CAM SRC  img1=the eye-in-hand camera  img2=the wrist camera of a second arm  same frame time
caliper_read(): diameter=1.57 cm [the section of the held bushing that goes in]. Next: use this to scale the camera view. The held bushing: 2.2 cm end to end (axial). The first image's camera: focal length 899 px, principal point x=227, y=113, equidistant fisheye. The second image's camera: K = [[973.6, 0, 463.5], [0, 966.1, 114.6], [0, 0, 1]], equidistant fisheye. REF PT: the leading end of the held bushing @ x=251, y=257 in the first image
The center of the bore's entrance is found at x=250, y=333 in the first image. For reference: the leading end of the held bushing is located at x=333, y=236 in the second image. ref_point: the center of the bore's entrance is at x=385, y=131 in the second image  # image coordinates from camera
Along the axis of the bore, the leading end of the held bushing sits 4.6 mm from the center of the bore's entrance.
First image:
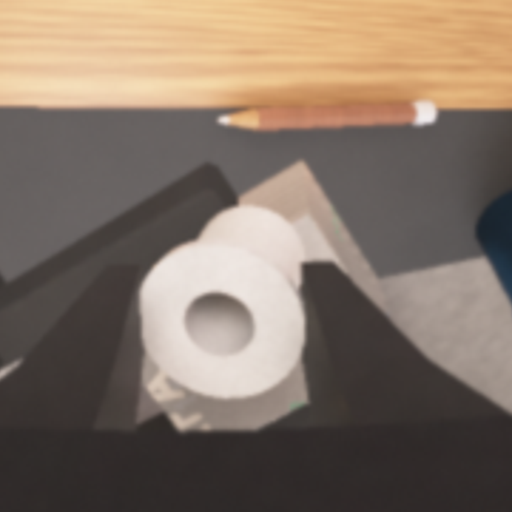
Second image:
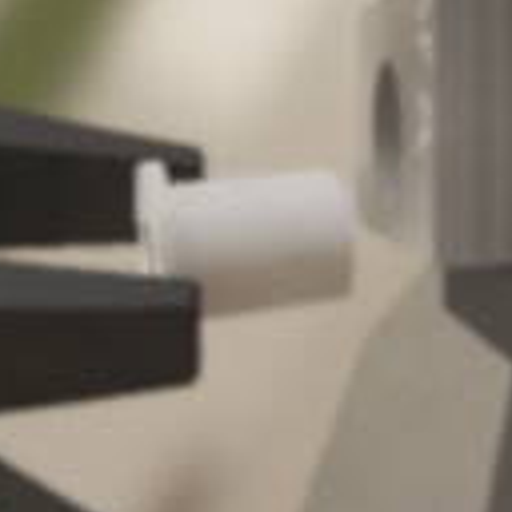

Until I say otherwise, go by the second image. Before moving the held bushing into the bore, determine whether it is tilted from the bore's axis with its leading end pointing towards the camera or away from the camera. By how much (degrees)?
away, 8°

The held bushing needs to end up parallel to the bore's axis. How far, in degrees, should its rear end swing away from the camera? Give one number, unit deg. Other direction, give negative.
+8

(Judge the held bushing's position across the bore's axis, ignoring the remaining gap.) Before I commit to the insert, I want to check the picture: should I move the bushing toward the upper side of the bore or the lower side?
Move it toward the upper side in the picture.

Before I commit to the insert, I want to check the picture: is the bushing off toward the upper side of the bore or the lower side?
It's off toward the lower side in the picture.

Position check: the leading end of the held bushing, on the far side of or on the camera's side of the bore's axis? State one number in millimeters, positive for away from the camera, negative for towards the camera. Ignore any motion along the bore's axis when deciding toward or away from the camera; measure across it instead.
+8.9

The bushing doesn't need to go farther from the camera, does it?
No, it doesn't.

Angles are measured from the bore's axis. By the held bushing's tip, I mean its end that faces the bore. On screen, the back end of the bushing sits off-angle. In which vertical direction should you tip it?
Up

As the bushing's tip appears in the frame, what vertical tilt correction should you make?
Tip tilted down
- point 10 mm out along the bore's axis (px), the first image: x=249, y=364
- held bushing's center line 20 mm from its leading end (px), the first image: x=222, y=318
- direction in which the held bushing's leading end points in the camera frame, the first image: [0.20, -0.24, 0.95]
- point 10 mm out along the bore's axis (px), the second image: x=295, y=131
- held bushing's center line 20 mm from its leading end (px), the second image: x=165, y=256
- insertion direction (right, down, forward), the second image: [0.96, 0.00, 0.29]
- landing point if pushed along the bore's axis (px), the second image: x=371, y=235
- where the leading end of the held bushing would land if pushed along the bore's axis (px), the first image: x=251, y=245

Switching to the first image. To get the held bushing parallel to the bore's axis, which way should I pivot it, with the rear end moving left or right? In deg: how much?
right, 9°

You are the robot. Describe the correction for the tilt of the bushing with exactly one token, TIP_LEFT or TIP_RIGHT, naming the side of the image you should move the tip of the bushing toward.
TIP_LEFT
